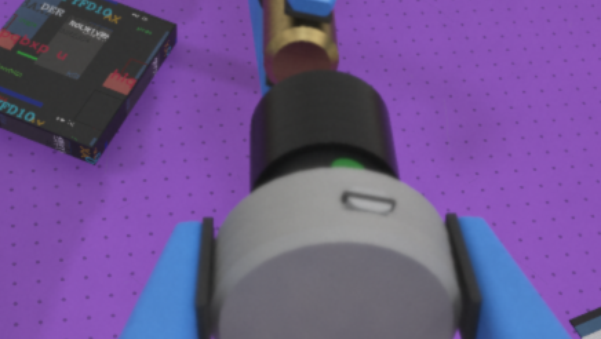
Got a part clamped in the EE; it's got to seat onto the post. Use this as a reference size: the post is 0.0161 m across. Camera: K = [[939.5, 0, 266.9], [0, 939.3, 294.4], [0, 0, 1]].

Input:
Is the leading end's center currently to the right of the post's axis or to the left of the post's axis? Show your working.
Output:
Leading end at (320, 129), post at (301, 65)
Gap along the axis ≈ 24.4 mm
Pushed straight on, it lands at (314, 57)
Its miss has a component of 14.0 px to the right
Scale that way ≈ 4.79 px/mm
Offset = 14.0 / 4.79 = 2.9 mm
So: Right
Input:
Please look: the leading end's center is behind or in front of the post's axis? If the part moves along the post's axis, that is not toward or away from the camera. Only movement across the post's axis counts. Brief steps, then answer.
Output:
Leading end at (320, 129), post at (301, 65)
Gap along the axis ≈ 24.4 mm
Pushed straight on, it lands at (314, 57)
Its miss has a component of 6.9 px toward the viewer
Scale that way ≈ 4.1 px/mm
Offset = 6.9 / 4.1 = 1.7 mm
So: In front
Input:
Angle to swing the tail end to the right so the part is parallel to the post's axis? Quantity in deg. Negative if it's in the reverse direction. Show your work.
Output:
Leading end at (320, 129)
50 mm back along its center line: (335, 321)
If it were straight, that would be at (334, 328)
The difference has a component of 1.1 px to the right
At about 6.5 px/mm, that's 1.1 / 6.5 = 0.2 mm
Its tail end leans asin(0.2 / 50) = 0° that way
So: 0
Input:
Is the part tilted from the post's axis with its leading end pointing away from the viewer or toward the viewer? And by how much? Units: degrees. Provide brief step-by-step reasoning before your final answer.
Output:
If it were straight, the part would be seen about 37° from end-on
It's seen about 36° from end-on
Its tail end leans 37 - 36 = 1° toward the viewer, so its leading end points away from the viewer
So: 1 deg away
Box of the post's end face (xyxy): [272, 40, 330, 90]
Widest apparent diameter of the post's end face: 59 px
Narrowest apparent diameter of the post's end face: 50 px
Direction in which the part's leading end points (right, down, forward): [-0.01, -0.71, 0.70]
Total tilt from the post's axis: 2 deg
